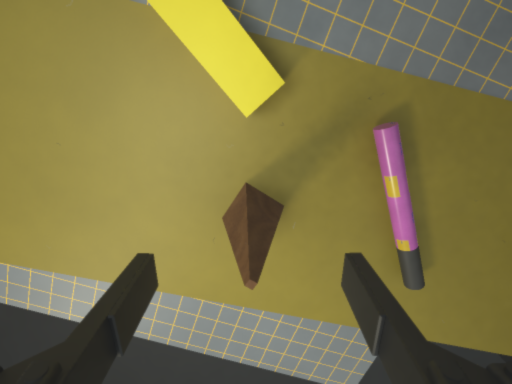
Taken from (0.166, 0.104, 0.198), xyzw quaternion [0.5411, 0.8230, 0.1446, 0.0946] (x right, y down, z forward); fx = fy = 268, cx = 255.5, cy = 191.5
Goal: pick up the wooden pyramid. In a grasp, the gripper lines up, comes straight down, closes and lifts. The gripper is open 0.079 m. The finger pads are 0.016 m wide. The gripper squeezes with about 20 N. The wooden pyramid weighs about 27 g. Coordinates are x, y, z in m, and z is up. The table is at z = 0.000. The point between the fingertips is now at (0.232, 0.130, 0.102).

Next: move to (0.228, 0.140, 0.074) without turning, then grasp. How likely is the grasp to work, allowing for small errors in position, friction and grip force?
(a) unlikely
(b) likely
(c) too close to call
a
